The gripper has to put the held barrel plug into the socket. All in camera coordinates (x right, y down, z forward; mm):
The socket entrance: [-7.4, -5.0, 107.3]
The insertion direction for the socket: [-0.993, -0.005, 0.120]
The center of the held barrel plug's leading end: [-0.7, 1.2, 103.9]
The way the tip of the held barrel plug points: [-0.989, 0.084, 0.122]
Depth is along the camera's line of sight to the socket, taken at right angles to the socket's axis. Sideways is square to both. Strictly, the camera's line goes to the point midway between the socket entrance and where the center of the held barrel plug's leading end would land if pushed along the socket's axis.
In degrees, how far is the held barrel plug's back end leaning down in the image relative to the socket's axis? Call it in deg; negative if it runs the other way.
-5.1
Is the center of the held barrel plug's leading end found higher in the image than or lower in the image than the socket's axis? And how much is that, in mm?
6 mm lower
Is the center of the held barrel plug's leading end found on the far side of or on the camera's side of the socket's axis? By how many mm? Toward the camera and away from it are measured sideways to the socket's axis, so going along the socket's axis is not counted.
3 mm to the camera's side
